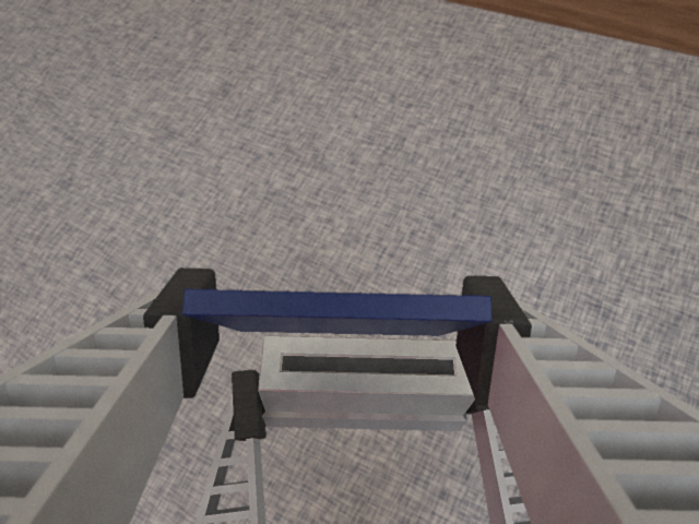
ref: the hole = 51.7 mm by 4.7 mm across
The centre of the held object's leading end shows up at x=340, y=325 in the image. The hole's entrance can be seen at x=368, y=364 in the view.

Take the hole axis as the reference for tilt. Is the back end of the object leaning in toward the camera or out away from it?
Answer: toward
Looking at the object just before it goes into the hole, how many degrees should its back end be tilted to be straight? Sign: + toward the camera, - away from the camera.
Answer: -20°
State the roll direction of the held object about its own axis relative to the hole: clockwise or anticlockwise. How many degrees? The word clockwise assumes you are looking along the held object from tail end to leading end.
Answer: 0 deg
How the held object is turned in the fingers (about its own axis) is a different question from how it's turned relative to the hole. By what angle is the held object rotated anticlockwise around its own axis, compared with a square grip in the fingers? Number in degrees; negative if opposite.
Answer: 0
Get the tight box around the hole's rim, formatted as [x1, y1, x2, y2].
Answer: [281, 354, 454, 374]
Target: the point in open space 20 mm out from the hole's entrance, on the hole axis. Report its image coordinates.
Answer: x=372, y=338
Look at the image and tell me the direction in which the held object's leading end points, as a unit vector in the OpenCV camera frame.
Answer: [-0.01, 0.18, 0.98]
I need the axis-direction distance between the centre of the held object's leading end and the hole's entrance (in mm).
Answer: 27 mm
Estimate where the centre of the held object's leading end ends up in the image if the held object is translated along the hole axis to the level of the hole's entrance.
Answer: x=338, y=361
